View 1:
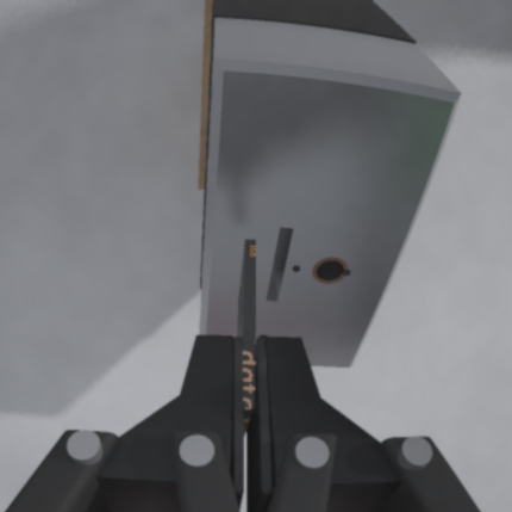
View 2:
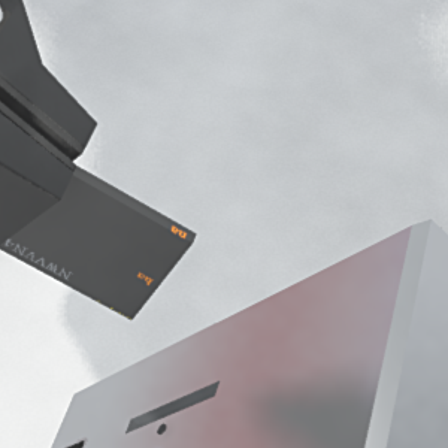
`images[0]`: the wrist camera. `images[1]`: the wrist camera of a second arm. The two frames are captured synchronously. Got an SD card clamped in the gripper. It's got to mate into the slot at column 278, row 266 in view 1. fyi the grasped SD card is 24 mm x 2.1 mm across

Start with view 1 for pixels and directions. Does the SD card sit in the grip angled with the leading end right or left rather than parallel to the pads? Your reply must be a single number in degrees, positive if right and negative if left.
1

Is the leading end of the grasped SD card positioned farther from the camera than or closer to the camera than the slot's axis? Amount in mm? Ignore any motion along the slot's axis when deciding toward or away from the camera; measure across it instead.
Closer, 15.3 mm

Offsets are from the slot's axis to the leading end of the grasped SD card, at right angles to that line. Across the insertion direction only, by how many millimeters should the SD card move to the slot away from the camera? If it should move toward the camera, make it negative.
+15.3 mm
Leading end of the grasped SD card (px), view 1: [246, 272]
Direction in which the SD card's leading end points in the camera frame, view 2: [0.86, 0.47, 0.21]
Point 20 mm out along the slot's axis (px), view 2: [79, 343]
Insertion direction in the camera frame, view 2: [0.72, 0.56, 0.41]
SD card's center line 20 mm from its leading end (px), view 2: [51, 217]
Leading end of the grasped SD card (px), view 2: [162, 279]

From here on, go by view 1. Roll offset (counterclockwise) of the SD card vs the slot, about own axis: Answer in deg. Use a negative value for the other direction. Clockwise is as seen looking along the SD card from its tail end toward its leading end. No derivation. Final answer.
2

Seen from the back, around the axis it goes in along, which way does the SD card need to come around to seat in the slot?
Clockwise
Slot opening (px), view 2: [170, 408]
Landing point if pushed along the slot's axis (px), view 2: [237, 337]
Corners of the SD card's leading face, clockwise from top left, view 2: [197, 233], [193, 243], [132, 321], [135, 311]
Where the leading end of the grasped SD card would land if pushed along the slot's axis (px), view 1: [243, 221]
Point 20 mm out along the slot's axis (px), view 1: [285, 329]

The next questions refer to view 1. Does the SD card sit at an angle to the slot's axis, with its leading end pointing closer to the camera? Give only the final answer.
Yes

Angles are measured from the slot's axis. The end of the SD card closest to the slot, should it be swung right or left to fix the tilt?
It should be swung left.
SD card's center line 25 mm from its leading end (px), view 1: [243, 389]

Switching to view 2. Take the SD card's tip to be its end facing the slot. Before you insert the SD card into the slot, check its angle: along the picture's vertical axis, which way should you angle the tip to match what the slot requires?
Down

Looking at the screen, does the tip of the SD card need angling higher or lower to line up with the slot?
Lower
